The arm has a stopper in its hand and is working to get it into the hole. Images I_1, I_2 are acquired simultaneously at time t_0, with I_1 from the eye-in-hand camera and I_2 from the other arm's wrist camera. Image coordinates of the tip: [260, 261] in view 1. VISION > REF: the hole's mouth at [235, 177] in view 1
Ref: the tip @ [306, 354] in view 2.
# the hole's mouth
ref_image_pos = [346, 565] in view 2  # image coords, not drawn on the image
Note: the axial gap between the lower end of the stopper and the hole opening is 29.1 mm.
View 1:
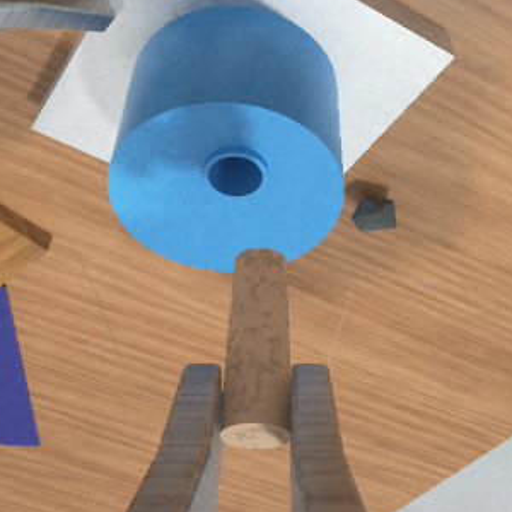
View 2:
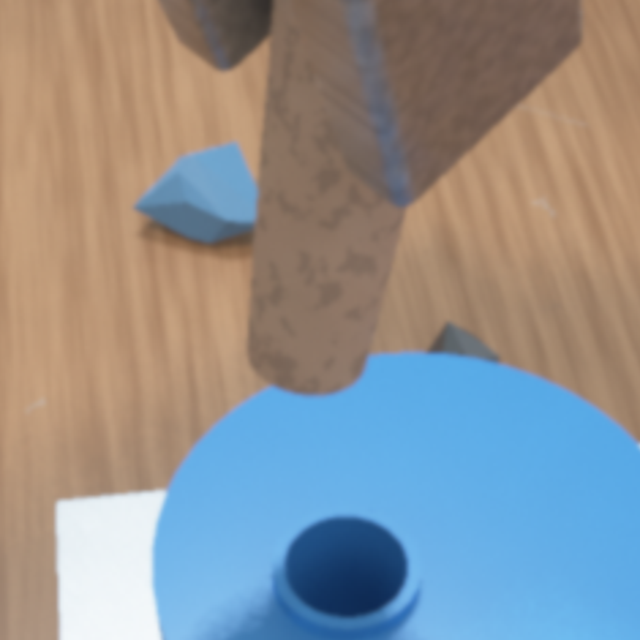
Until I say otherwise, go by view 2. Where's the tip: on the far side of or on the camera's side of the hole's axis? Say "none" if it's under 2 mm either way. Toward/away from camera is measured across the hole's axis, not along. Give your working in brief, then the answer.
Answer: View 2: tip at [306, 354], hole at [346, 565]
View 1: tip at [260, 261], hole at [235, 177]
Let g be the gap along the axis, d the offset away from view 2's camera, and s the offset to the right in view 2
s ≈ -4.8 mm
In view 2 it looks 21.3 mm out along the axis: 0.57 g + 0.82 d + 0.02 s = 21.3
In view 1 it looks 7.5 mm across the axis (right is positive): 0.81 d - 0.58 s = 7.5
Solving: g = 29.2 mm, d = 5.8 mm
Answer: far side

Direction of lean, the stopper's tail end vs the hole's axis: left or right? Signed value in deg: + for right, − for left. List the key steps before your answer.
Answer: Tip at [306, 354]
20 mm back along its center line: [334, 186]
If it were straight, that would be at [307, 200]
The difference has a component of 26.6 px right
At about 11.05 px/mm, that's 26.6 / 11.05 = 2.4 mm
Its tail end leans asin(2.4 / 20) = 7° that way, so its tip points left
Answer: +7

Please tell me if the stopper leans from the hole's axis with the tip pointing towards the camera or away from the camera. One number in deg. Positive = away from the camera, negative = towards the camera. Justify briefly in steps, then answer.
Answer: Tip at [306, 354]
20 mm back along its center line: [334, 186]
If it were straight, that would be at [307, 200]
The difference has a component of 16.4 px away from the camera
At about 7.52 px/mm, that's 16.4 / 7.52 = 2.2 mm
Its tail end leans asin(2.2 / 20) = 6° that way, so its tip points towards the camera
Answer: -6
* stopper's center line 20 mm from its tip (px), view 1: [258, 339]
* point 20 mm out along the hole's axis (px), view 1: [231, 233]
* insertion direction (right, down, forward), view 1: [0.01, -0.65, 0.76]
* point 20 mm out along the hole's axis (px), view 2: [351, 456]
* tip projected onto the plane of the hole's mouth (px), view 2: [306, 525]
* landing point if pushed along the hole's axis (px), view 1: [263, 177]
